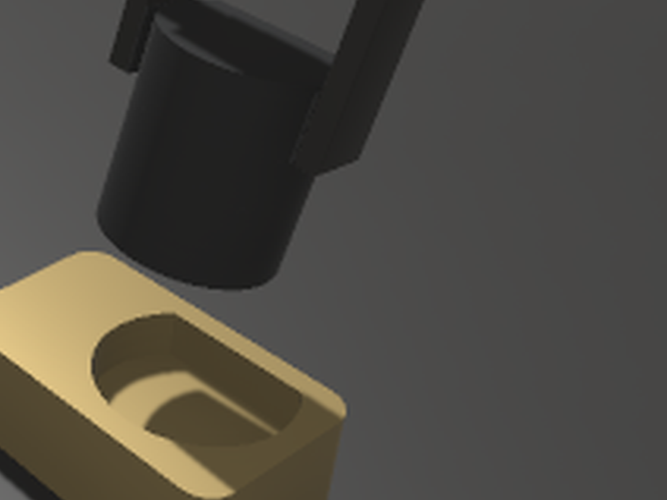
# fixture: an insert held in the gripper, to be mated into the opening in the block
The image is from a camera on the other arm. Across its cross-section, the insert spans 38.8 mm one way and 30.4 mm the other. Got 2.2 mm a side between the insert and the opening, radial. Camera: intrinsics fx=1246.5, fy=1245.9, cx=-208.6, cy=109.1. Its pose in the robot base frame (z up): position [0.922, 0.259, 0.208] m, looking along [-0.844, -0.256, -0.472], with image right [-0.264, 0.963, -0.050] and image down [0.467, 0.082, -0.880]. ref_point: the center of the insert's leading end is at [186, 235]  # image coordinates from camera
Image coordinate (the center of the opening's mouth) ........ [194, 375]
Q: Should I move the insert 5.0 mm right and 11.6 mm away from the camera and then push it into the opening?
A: No. That move goes the wrong way. Swing the insert's rear end 10 degrees left and 4 degrees toward the camera, pivoting on its bottom. Roll it 3 degrees clockwise, as seen from its rear end. Move the insert 5.0 mm right and 11.6 mm toward the camera. Then guide it straight in.
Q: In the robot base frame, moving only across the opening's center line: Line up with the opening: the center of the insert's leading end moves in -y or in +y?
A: +y
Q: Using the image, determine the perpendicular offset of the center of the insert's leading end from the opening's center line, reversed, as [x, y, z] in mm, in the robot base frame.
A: [12.0, 4.1, 0.0]
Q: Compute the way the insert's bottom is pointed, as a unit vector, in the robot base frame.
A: [0.05, -0.18, -0.98]
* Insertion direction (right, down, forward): [0.05, 0.88, 0.47]
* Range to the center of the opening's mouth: 28.6 cm
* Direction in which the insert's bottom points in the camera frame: [-0.14, 0.87, 0.46]
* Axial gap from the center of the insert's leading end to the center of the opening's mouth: 27.6 mm
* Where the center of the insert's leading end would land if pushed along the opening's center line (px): [174, 338]
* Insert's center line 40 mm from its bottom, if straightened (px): [207, 66]
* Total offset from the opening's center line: 12.6 mm
